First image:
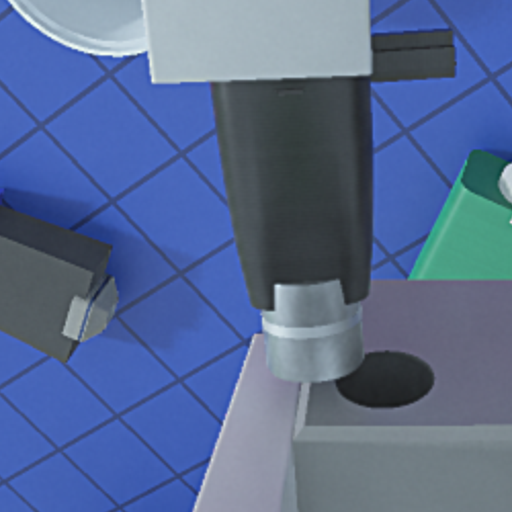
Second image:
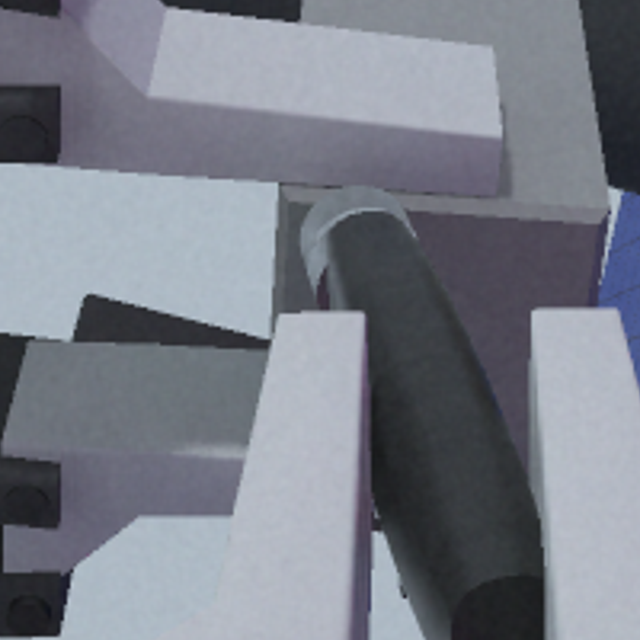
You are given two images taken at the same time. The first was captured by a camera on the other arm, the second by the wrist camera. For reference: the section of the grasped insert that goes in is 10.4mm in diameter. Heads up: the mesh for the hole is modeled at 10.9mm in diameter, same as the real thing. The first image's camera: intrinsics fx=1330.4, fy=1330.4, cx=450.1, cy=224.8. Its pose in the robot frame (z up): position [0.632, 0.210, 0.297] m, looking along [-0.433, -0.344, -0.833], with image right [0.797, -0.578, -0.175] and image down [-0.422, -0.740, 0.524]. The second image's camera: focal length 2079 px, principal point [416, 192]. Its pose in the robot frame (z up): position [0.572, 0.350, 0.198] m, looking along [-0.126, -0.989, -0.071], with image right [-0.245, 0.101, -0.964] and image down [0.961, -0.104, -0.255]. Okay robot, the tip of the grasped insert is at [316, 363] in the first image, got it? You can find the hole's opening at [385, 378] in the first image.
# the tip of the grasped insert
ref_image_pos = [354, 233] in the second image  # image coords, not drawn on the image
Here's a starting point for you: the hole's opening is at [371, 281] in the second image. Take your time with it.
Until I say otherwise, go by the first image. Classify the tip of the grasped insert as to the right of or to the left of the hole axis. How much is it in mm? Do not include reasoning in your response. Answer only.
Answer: Left, 7.3 mm
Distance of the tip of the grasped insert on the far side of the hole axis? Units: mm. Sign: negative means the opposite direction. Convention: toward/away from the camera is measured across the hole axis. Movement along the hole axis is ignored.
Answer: -1.4
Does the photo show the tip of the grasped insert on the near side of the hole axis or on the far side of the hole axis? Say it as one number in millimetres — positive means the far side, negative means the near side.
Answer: -1.4
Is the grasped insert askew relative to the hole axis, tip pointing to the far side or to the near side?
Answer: Near side
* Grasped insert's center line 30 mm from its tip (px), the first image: [291, 86]
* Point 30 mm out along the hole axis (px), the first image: [377, 128]
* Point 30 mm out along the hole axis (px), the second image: [362, 469]
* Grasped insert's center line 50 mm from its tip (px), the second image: [472, 555]
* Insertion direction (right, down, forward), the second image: [0.01, -0.49, 0.87]
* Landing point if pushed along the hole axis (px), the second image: [355, 215]
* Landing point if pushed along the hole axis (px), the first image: [317, 390]
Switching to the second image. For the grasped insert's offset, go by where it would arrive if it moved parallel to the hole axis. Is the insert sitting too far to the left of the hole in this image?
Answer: Yes
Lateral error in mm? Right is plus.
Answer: -1.9 mm
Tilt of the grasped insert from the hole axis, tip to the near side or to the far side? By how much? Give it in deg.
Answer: Far side, 2.8°
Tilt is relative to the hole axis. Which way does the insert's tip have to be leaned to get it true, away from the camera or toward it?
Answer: Toward
